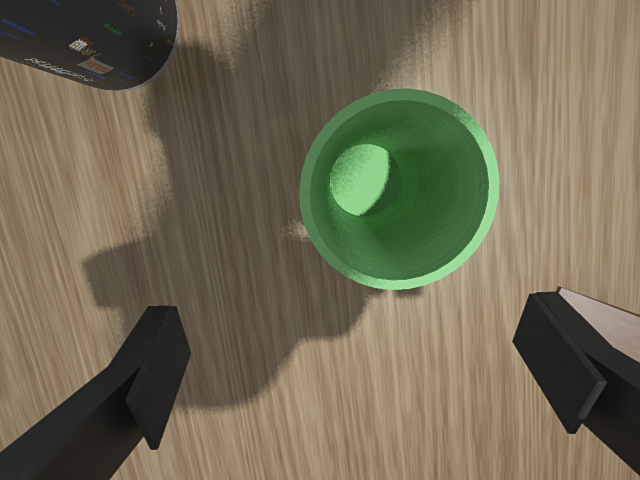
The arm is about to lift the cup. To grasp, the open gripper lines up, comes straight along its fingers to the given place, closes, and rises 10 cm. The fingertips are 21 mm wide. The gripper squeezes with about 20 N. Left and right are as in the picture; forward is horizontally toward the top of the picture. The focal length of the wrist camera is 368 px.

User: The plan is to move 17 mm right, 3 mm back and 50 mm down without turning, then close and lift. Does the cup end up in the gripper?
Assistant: No.
